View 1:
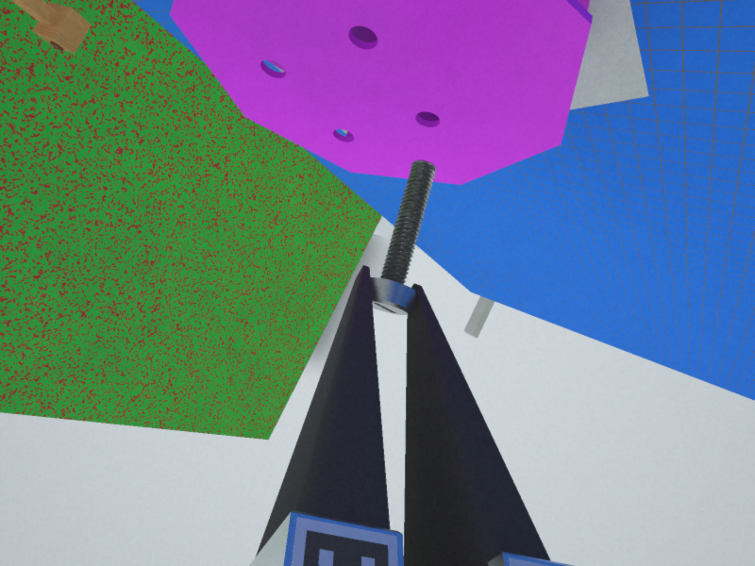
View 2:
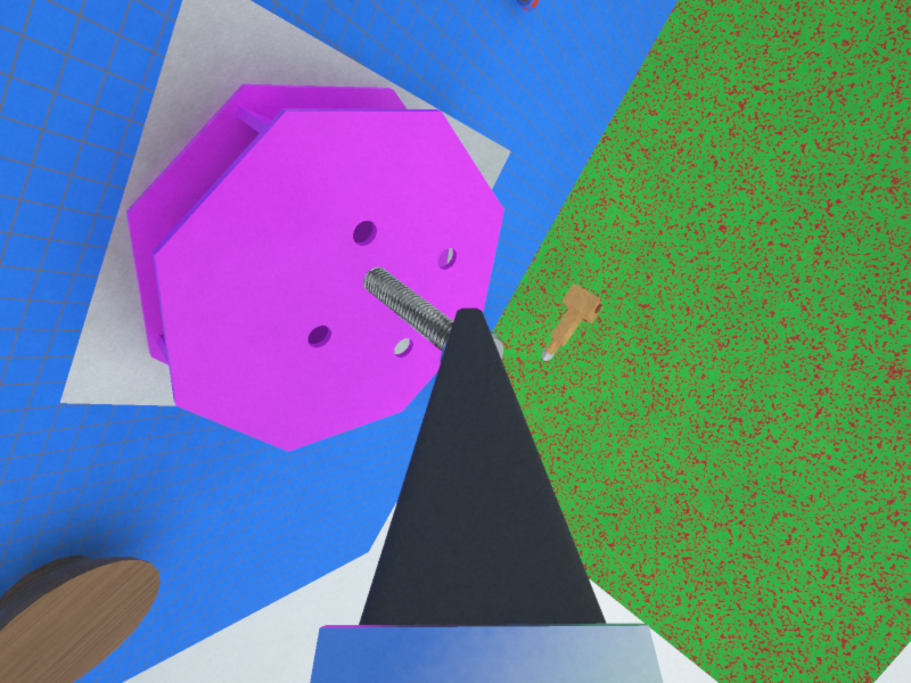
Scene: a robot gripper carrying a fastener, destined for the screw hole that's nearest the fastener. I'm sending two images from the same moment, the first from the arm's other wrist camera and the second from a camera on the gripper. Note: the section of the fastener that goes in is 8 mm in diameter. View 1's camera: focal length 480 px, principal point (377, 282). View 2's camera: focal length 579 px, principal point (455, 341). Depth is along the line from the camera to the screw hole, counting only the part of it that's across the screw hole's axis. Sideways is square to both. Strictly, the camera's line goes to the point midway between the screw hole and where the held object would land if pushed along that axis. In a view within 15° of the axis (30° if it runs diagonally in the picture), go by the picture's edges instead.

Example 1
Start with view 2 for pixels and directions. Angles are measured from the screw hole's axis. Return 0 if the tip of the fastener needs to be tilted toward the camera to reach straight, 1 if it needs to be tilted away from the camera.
1

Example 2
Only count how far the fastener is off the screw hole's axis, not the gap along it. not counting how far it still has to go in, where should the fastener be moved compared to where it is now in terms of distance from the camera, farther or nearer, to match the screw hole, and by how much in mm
farther, 5.5 mm

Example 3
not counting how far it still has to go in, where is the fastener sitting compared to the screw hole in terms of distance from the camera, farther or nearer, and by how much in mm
nearer, 5.5 mm

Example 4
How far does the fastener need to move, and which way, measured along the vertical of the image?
8.7 mm toward the top

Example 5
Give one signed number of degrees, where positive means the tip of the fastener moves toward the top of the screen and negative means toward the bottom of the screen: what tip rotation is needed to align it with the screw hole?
2

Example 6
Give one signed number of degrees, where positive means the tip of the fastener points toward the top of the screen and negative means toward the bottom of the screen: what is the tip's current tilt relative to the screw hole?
-2

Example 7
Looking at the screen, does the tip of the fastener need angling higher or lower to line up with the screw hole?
Higher
